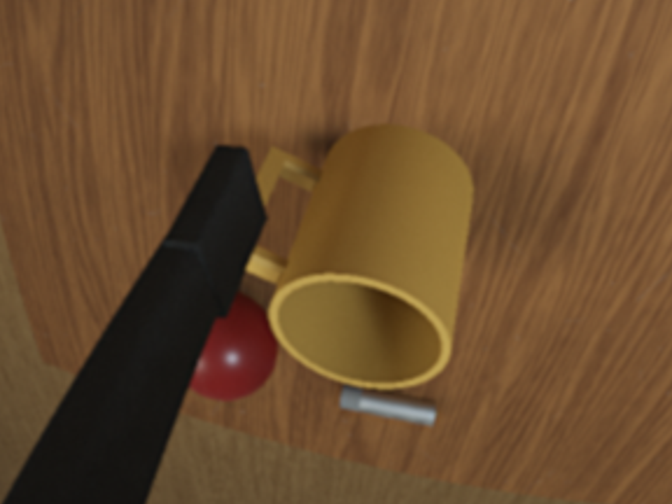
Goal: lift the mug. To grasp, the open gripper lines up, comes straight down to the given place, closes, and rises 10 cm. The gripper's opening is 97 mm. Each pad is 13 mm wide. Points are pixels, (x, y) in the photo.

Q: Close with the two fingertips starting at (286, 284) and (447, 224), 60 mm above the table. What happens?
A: It's held firmly, and lifts cleanly.
